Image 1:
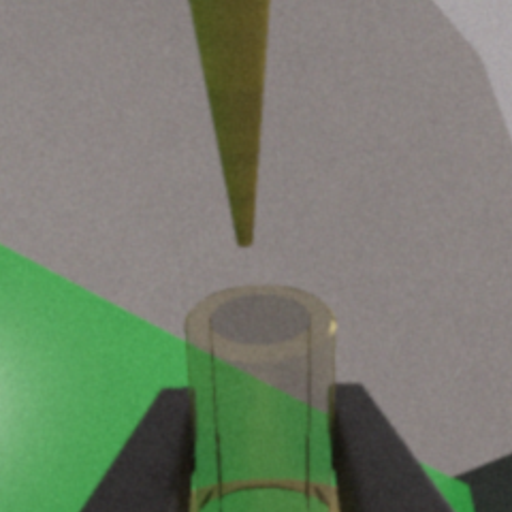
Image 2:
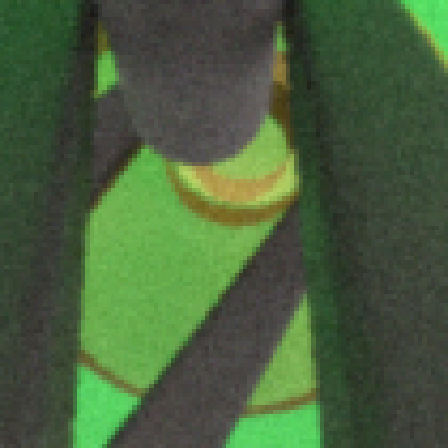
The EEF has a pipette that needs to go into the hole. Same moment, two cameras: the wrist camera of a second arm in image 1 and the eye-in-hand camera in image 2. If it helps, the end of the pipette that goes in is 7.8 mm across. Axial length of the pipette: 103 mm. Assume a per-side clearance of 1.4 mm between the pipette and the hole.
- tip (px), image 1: (244, 244)
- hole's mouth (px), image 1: (260, 318)
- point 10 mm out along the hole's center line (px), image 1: (258, 232)
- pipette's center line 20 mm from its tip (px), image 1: (232, 39)
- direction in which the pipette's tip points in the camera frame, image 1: [0.06, 0.89, 0.46]
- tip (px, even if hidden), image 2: (201, 145)
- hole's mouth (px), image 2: (243, 124)
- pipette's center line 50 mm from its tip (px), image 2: (193, 39)
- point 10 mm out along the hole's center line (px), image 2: (246, 111)
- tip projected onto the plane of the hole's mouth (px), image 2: (201, 158)
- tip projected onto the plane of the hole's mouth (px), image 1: (248, 343)
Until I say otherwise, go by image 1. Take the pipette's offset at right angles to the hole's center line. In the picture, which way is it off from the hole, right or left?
left
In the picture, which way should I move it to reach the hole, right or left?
right
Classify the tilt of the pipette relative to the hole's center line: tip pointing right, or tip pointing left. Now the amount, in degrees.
right, 2 deg
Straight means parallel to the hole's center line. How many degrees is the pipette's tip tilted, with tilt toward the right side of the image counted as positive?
2°
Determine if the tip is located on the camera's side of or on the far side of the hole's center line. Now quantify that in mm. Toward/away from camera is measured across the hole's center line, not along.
camera's side, 5.0 mm
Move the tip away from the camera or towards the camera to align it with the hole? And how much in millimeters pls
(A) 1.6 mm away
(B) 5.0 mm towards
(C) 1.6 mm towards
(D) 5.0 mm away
D
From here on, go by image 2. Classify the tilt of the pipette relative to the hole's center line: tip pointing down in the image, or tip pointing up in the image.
down
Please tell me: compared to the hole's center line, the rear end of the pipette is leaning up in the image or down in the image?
up
